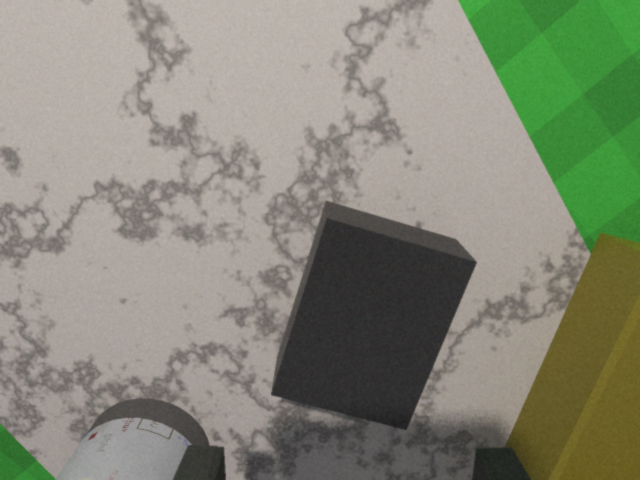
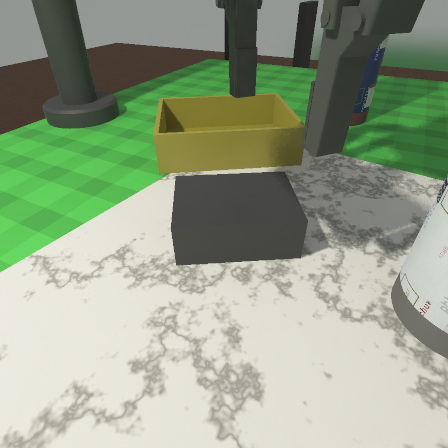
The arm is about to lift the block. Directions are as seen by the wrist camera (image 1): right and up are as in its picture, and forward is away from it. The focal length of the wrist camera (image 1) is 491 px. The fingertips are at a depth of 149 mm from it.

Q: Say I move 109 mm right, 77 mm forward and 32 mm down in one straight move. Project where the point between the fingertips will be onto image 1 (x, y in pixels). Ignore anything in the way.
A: (576, 457)

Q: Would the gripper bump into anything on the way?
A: No

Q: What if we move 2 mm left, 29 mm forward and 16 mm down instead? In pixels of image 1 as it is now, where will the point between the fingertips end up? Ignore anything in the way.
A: (339, 471)

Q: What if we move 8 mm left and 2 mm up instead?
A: (321, 458)

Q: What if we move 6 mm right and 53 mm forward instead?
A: (357, 405)

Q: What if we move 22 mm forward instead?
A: (345, 435)
